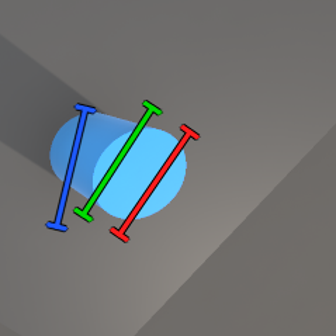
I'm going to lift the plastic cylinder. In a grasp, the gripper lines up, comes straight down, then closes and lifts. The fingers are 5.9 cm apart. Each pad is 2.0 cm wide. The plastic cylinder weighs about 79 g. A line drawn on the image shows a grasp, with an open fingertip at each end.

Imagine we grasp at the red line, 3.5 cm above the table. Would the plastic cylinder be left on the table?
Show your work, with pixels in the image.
Open fingertips: [119, 234] and [189, 132]
Way in: clear.
The fingers overlap it by 3.0 cm from their tips.
They meet a corner or a slope.
That's too steep for friction to hold.
Answer: Yes.
